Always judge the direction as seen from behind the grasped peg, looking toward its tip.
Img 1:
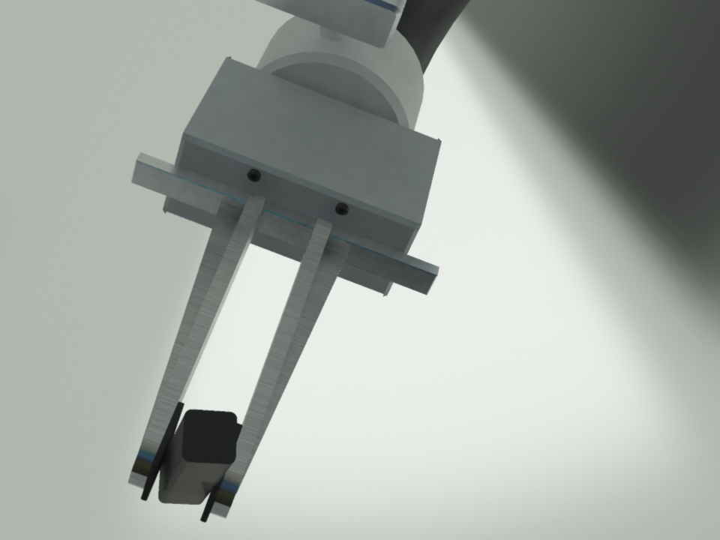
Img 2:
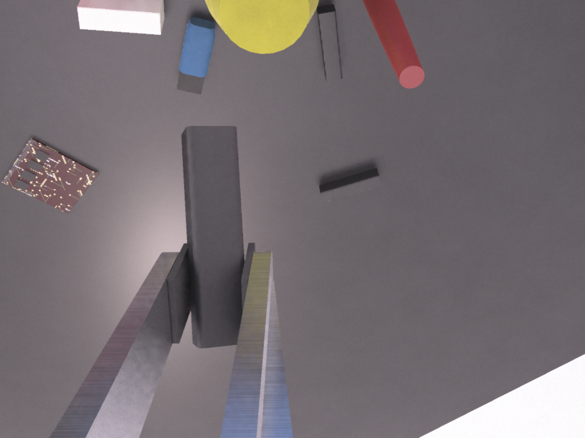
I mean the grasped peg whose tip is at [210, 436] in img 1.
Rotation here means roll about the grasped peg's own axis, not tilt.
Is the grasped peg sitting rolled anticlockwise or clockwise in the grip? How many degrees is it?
18 degrees clockwise
